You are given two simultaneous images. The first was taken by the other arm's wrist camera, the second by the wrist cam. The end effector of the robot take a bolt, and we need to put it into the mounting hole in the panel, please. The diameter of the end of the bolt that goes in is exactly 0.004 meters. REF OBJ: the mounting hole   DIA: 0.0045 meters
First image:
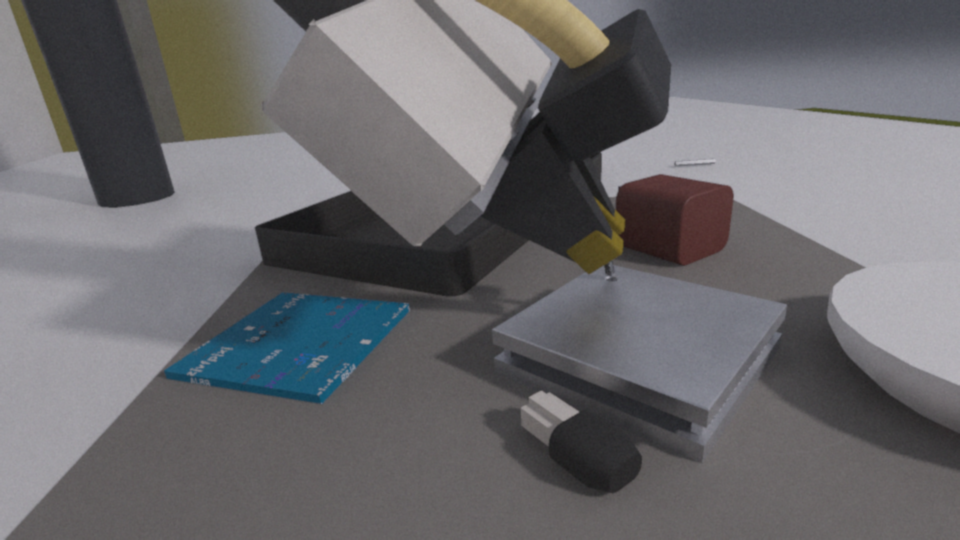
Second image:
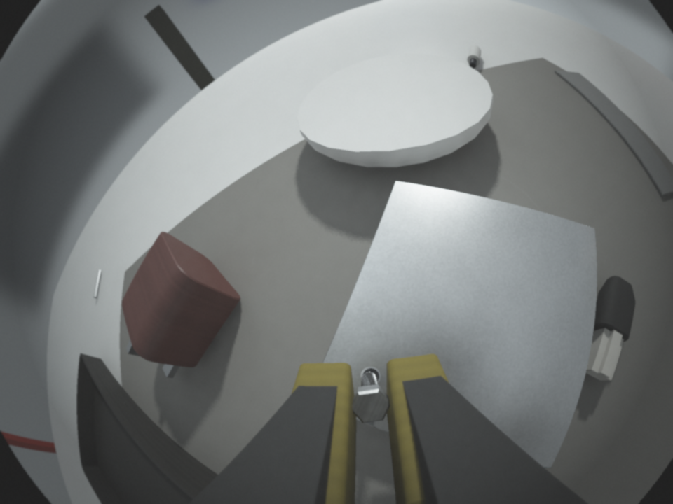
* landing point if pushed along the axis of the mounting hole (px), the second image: [371, 378]
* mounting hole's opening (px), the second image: [370, 376]
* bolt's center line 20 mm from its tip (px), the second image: [370, 405]
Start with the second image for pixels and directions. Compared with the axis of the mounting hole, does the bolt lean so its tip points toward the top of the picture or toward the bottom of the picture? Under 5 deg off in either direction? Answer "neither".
up
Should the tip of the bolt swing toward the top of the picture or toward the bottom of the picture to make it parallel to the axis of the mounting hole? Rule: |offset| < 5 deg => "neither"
down
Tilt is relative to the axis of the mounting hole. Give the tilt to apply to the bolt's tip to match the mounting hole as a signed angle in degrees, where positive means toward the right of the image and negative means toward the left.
+12.7°
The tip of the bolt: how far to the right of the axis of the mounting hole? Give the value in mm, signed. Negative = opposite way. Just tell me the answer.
+0.2
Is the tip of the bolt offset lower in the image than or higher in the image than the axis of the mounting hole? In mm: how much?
lower, 0.5 mm
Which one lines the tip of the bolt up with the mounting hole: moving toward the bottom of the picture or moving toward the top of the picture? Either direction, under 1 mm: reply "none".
none
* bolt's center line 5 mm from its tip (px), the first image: [608, 263]
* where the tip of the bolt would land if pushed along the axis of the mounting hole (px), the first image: [610, 279]
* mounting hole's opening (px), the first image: [611, 279]
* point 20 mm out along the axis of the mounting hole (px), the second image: [348, 383]
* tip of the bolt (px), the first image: [610, 273]
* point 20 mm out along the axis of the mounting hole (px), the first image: [613, 233]
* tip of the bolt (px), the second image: [369, 379]
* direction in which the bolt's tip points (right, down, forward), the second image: [0.08, 0.29, 0.95]
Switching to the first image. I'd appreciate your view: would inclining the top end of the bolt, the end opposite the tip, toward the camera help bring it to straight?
No
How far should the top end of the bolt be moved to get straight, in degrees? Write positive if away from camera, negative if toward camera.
+12.0°
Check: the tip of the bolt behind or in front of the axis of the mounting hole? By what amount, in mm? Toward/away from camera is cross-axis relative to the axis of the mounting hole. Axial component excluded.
in front, 0.2 mm
